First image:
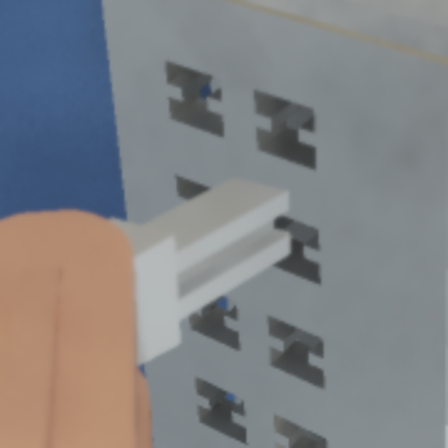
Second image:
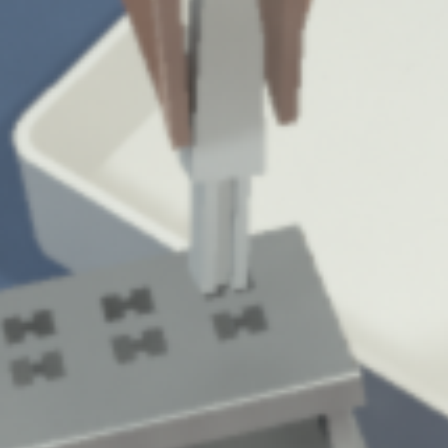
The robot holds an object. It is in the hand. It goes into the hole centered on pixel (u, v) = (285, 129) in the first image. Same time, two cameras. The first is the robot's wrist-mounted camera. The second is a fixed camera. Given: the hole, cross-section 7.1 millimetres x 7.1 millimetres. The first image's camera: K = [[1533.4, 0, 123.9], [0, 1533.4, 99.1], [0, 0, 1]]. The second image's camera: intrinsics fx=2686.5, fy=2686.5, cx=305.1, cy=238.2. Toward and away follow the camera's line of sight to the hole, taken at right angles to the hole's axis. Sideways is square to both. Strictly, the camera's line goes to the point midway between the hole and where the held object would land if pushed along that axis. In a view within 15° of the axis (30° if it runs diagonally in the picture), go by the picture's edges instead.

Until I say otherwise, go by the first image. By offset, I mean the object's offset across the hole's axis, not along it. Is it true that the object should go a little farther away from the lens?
Yes

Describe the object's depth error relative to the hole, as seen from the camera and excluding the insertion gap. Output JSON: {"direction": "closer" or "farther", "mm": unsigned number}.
{"direction": "closer", "mm": 1.4}

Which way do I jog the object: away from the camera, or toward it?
away

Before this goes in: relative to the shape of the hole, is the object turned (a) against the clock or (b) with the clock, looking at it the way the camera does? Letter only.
a

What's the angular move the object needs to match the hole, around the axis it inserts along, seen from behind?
7 degrees clockwise

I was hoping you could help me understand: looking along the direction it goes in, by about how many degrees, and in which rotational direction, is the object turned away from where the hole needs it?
7° counterclockwise

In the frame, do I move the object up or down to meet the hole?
up

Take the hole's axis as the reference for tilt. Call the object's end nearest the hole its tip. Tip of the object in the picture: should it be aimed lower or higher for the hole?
higher

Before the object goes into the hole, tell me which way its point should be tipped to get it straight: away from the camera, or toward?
Toward

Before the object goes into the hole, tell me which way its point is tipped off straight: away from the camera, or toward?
Away

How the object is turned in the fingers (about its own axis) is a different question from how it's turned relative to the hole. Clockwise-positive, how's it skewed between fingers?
-7°

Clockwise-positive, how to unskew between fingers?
+7°
